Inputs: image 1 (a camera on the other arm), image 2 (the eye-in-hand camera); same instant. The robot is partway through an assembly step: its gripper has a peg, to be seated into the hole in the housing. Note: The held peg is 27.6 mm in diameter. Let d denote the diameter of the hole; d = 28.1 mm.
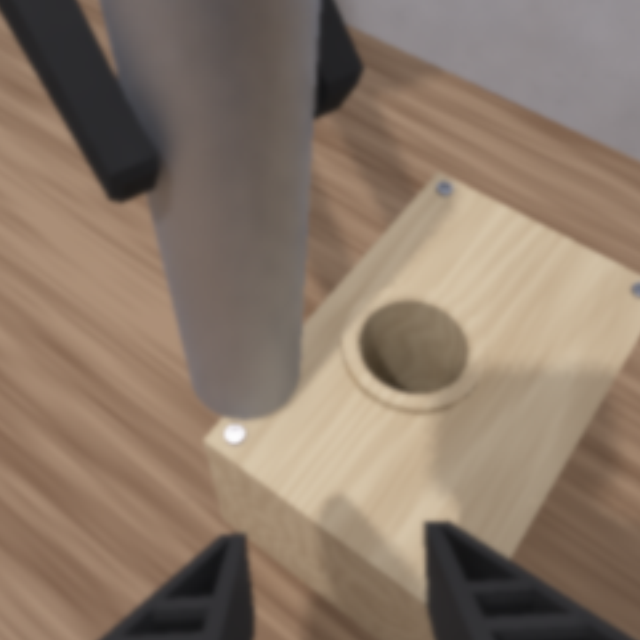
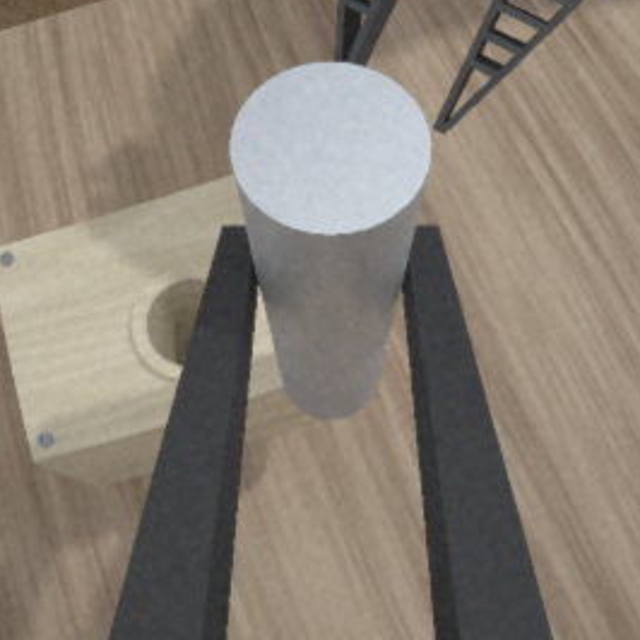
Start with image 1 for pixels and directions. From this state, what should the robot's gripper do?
Shift the peg 41 mm to the right and 14 mm further from the camera. Then slide it straight in.

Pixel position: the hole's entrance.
(414, 343)

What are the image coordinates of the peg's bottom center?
(245, 369)

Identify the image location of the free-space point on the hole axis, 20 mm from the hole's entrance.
(428, 300)

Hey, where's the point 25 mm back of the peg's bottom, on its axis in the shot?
(240, 316)

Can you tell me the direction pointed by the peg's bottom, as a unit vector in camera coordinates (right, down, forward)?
[0.00, 0.51, 0.86]

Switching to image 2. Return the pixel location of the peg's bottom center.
(330, 373)

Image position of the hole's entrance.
(191, 321)

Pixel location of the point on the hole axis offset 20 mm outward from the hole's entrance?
(179, 298)

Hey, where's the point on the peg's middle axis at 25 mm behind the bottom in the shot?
(330, 350)

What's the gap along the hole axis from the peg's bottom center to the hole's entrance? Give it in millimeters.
1 mm

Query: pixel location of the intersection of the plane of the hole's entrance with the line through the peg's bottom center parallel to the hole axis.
(330, 374)

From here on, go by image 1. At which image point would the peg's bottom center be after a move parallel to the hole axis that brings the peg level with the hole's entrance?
(245, 371)
